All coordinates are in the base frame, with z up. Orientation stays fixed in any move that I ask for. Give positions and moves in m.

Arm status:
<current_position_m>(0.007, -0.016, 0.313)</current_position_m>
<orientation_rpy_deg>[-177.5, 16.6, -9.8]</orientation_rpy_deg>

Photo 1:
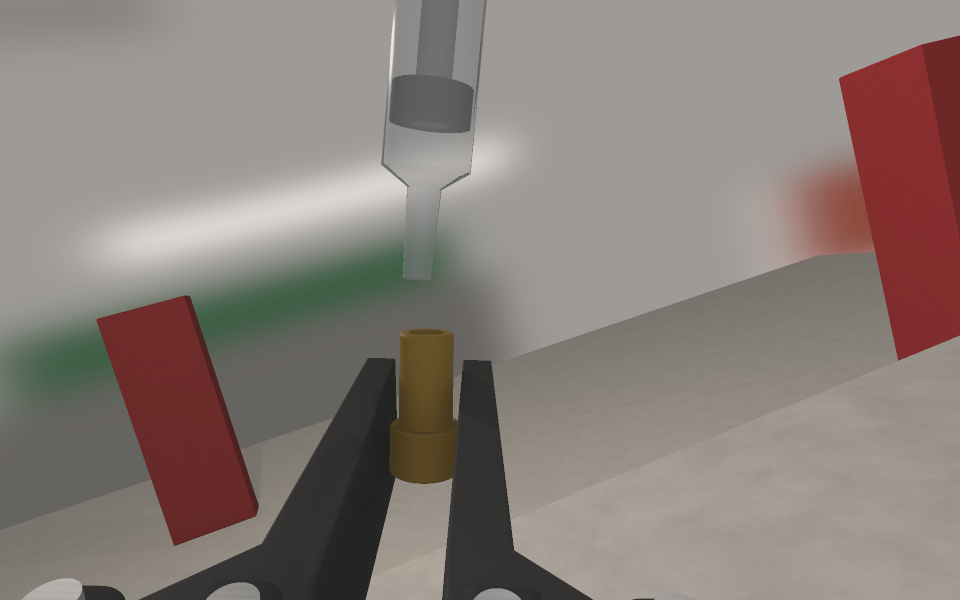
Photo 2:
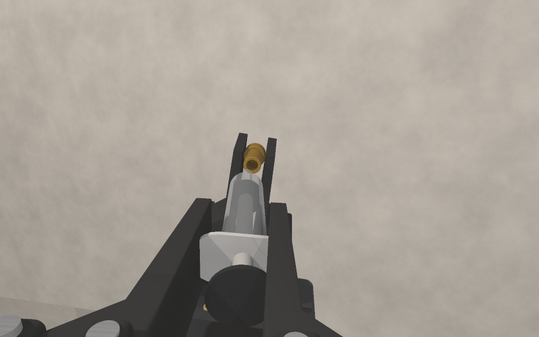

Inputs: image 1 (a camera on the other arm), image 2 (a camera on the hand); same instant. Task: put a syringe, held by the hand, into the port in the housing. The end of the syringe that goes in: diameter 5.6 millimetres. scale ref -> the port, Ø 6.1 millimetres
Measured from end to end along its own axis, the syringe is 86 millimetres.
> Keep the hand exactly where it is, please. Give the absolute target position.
(0.007, -0.016, 0.313)
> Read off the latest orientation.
[-177.5, 16.6, -9.8]
